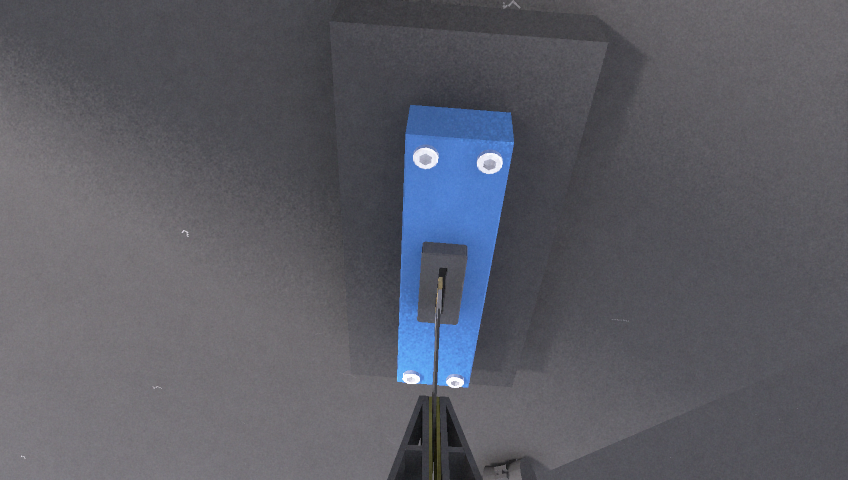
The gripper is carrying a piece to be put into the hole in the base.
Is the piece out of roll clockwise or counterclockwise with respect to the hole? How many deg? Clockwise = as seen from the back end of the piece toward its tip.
0°

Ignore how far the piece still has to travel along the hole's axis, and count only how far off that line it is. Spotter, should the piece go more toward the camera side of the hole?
No

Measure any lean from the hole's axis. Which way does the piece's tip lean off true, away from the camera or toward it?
Toward

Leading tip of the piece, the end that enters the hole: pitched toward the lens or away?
Toward the lens
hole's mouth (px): [440, 291]
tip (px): [439, 292]
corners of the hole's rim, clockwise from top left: [439, 268], [447, 268], [442, 313], [434, 312]
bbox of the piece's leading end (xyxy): [435, 276, 442, 307]
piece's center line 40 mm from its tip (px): [432, 429]
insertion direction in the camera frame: [0.06, -0.67, 0.74]
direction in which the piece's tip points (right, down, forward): [0.06, -0.83, 0.55]
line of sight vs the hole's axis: 47°
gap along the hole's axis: 2.5 mm
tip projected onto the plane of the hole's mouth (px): [439, 286]
